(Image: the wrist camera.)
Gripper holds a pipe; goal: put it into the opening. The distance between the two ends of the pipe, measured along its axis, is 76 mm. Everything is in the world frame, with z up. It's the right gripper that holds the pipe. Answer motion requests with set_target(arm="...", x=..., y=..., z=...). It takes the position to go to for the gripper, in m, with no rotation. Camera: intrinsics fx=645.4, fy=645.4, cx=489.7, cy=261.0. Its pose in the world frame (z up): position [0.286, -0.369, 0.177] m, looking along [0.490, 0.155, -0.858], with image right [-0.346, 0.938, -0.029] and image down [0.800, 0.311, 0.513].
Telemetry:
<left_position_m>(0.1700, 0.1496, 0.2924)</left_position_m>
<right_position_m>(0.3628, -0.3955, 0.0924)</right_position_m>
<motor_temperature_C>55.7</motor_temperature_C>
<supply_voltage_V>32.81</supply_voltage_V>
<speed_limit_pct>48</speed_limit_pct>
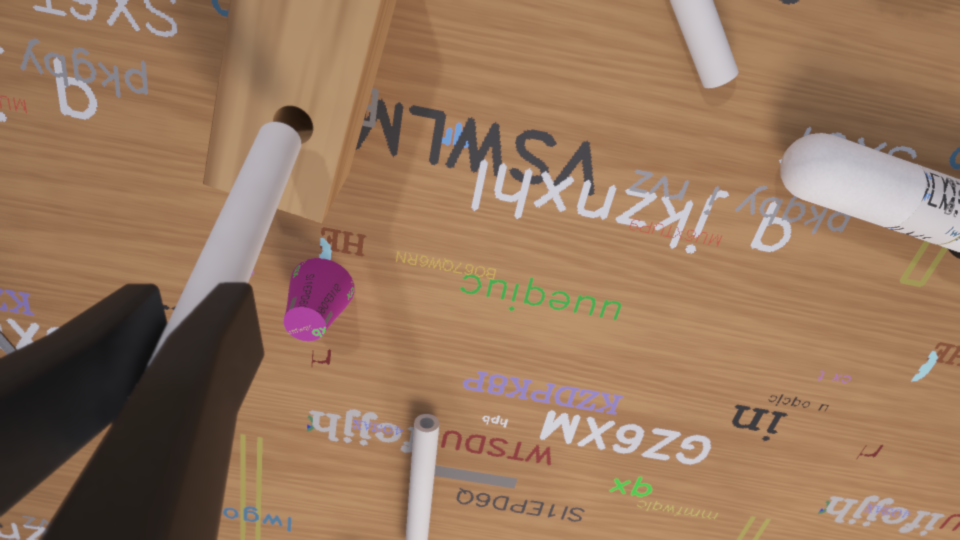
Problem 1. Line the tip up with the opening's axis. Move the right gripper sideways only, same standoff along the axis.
set_target(arm="right", x=0.3628, y=-0.3954, z=0.0924)
